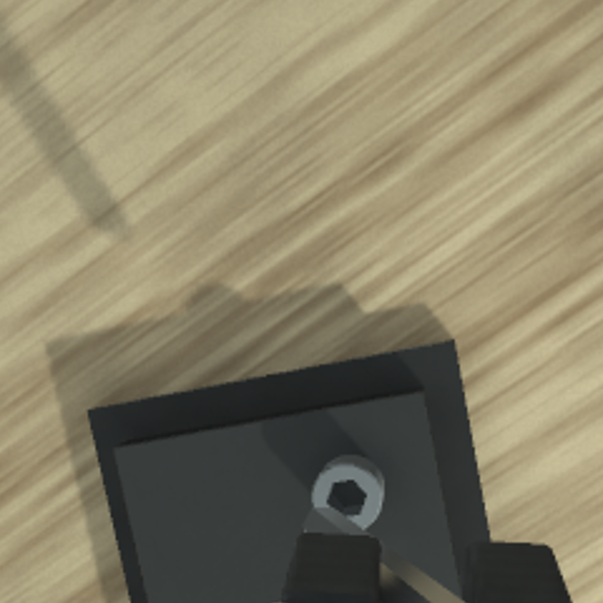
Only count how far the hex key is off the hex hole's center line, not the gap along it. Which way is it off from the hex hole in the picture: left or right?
Left
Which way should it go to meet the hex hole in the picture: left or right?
Right
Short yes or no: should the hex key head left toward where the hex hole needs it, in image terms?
No
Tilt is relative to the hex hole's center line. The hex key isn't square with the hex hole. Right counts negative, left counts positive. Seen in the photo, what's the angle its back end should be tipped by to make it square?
20°
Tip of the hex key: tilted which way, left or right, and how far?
20° to the left
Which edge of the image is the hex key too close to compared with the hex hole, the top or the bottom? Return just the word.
bottom
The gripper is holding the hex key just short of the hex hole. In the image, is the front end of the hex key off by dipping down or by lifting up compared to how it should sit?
down
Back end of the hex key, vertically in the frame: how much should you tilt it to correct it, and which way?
4°, down
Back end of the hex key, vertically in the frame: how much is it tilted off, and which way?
4°, up
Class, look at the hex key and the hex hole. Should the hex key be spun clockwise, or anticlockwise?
anticlockwise
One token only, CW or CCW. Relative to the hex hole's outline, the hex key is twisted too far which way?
CW
